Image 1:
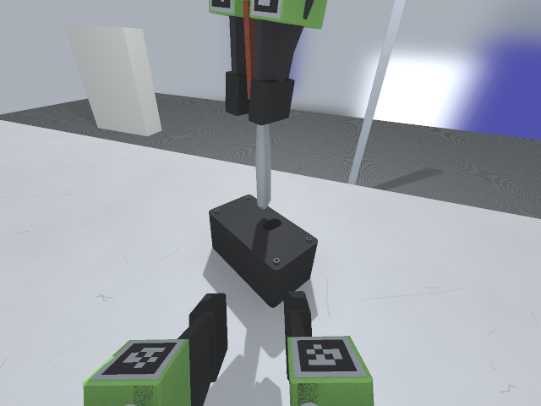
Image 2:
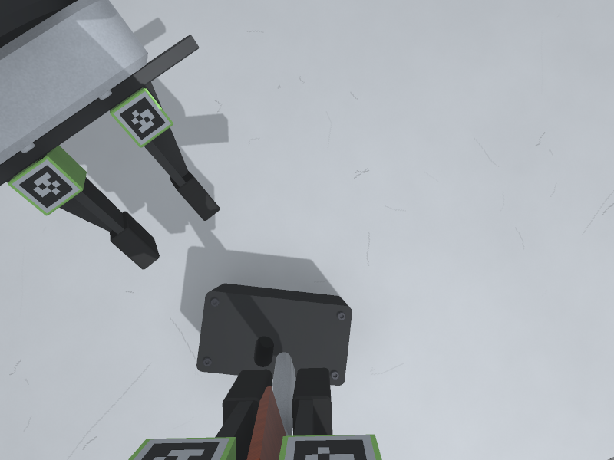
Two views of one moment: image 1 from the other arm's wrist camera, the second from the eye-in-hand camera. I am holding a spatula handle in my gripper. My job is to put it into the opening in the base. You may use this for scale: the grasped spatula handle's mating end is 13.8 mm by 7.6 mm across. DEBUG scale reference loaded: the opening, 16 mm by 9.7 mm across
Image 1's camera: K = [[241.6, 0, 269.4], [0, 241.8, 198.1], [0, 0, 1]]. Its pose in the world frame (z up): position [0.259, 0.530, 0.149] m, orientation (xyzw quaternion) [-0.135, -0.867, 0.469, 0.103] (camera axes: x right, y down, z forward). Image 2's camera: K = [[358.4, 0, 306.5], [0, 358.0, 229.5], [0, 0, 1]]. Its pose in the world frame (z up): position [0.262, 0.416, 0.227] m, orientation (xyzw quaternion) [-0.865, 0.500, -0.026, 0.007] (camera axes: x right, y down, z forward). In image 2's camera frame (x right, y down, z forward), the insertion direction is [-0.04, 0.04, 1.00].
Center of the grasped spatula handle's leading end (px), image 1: (264, 206)
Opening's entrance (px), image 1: (272, 224)
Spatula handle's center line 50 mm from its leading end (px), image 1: (263, 142)
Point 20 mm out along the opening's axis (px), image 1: (273, 201)
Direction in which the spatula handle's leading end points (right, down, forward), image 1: [0.00, 0.82, 0.58]
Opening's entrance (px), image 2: (263, 351)
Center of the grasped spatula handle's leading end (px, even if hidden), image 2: (285, 364)
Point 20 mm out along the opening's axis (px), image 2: (260, 364)
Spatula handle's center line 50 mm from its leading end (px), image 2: (284, 401)
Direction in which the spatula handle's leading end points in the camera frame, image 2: [-0.05, 0.11, 0.99]
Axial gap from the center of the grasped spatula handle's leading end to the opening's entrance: 9 mm
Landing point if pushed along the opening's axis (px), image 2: (286, 358)
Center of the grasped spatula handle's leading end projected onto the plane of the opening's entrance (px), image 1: (263, 215)
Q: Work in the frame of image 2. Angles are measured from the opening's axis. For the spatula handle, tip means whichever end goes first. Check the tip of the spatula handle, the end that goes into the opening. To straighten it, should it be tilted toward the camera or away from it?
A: Toward the camera
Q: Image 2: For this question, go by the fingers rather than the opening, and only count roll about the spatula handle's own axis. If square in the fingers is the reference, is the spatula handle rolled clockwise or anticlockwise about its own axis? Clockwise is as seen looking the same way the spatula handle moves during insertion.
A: Anticlockwise
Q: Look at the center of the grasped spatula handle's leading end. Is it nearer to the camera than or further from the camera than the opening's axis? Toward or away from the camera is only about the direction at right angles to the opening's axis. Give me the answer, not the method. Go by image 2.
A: Further
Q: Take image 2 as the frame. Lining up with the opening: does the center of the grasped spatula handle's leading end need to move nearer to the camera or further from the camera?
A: Nearer
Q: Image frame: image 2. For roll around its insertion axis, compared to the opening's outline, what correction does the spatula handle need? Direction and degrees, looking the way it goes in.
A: Clockwise 24.4°
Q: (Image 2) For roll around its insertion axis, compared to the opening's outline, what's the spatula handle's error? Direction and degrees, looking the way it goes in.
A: Counterclockwise 24.4°
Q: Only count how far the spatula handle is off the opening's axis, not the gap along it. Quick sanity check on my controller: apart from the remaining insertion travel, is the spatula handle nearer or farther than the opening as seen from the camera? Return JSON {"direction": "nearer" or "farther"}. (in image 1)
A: {"direction": "farther"}
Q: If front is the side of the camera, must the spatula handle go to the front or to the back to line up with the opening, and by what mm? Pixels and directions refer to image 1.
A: To the front, 10 mm.
